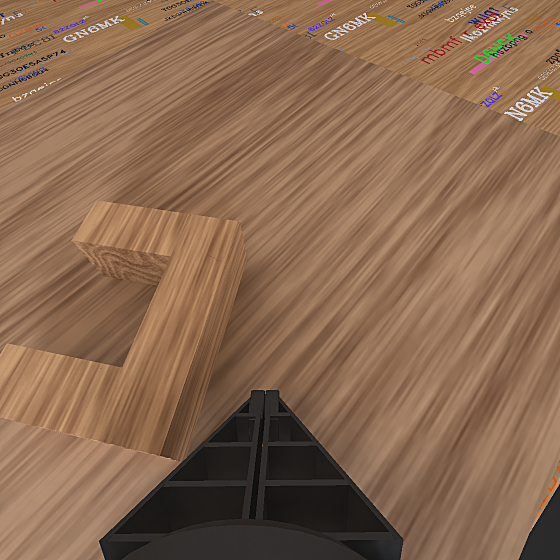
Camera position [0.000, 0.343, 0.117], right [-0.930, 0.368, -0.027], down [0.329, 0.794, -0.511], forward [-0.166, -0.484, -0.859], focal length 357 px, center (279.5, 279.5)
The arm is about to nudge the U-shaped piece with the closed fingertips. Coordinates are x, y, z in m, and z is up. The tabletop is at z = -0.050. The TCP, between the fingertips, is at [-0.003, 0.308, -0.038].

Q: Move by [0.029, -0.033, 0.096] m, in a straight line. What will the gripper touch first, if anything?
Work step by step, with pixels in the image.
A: Path of the gripper's tip: [265, 400] to [64, 213]
Height above the table: 0.012 m to 0.108 m
Nothing is in the way.
Answer: Nothing

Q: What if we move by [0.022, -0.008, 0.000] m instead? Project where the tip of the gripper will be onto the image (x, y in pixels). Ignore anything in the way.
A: [211, 403]

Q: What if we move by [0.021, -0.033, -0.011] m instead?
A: [203, 357]

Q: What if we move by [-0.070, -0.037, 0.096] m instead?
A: [437, 95]
